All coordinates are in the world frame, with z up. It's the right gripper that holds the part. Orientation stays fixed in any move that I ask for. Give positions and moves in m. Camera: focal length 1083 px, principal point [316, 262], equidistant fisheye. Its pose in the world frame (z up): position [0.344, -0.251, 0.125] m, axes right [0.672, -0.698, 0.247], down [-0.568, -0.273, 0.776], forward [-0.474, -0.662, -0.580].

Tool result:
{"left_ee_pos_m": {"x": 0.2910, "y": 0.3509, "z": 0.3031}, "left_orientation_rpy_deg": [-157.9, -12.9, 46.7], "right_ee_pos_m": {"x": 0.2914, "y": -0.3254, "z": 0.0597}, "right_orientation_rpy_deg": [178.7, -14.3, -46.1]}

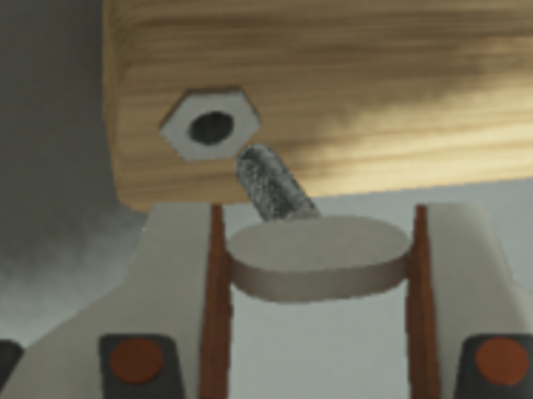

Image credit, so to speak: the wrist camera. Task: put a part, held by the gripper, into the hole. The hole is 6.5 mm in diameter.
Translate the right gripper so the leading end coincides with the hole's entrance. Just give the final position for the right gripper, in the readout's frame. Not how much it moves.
{"x": 0.2855, "y": -0.3257, "z": 0.0478}
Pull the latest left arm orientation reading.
[-157.9, -12.9, 46.7]
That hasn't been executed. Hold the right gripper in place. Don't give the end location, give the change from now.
{"x": 0.0000, "y": 0.0000, "z": 0.0000}
